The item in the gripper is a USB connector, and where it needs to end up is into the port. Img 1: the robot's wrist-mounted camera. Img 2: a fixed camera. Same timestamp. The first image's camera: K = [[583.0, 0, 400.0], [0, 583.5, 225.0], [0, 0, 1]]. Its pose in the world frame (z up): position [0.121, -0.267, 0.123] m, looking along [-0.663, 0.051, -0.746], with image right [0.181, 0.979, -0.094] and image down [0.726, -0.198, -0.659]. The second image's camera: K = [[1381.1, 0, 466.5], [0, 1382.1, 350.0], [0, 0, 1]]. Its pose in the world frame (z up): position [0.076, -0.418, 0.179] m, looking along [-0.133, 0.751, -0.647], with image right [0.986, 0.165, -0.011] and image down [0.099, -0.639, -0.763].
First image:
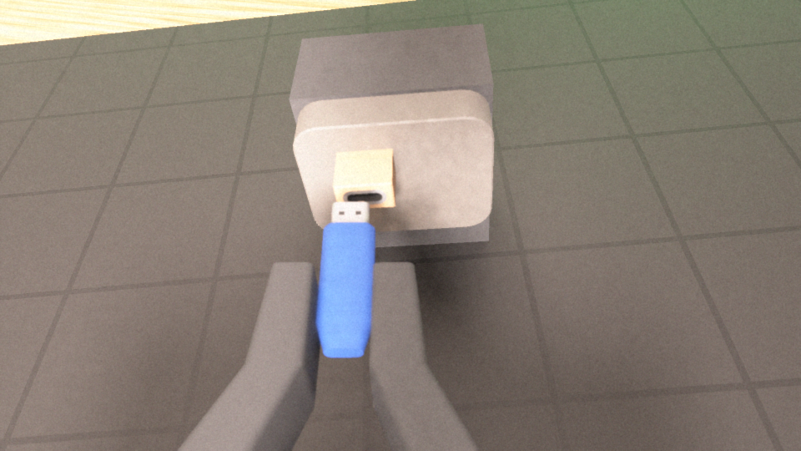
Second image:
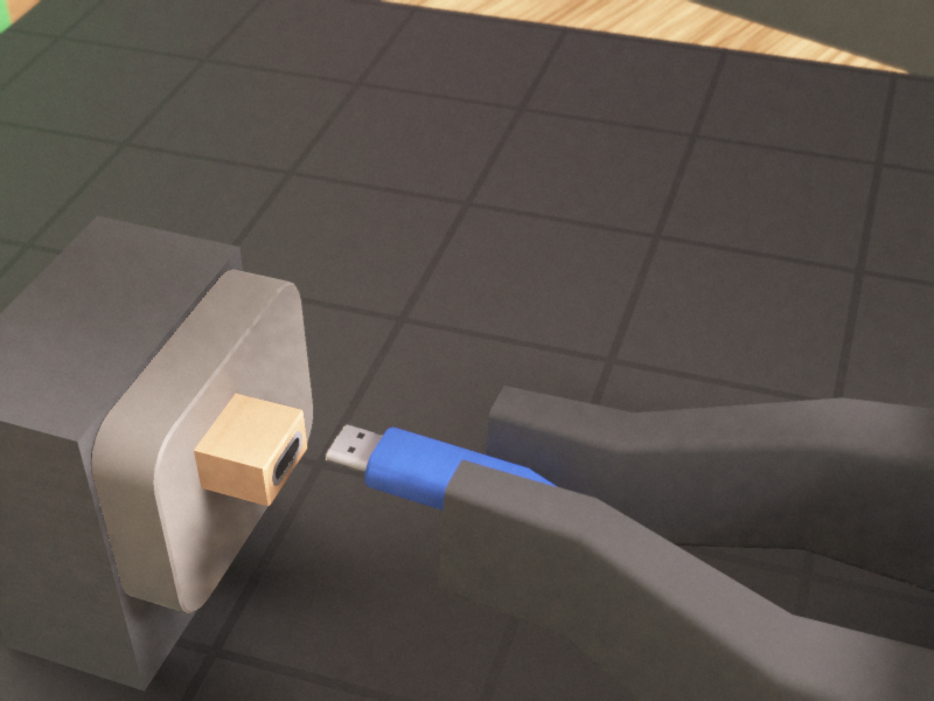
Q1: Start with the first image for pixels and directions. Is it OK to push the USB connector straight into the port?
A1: Not yet. Swing the USB connector's tail end 4 deg closer to the camera, pivoting on its tip. Twist it 5 deg counterclockwise, as seen from its tail end. Shift the USB connector 3.1 mm right and 7.6 mm farther from the camera. Then slide it straight in.
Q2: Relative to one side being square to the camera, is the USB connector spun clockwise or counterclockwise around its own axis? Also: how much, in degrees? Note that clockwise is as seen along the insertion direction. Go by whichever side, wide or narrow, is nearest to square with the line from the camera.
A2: Counterclockwise, 6 deg
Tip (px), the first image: (350, 204)
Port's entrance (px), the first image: (364, 197)
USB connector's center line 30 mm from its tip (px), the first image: (344, 325)
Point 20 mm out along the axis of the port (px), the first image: (360, 262)
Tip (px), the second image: (336, 442)
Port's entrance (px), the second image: (287, 458)
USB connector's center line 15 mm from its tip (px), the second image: (426, 470)
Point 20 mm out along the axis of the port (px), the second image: (402, 488)
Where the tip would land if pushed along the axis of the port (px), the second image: (278, 428)
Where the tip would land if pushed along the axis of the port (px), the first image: (353, 174)
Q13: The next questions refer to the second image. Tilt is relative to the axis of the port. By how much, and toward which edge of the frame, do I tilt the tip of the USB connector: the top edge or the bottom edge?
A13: 3° toward the bottom edge
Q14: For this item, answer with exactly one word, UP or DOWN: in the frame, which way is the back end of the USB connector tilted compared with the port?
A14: DOWN
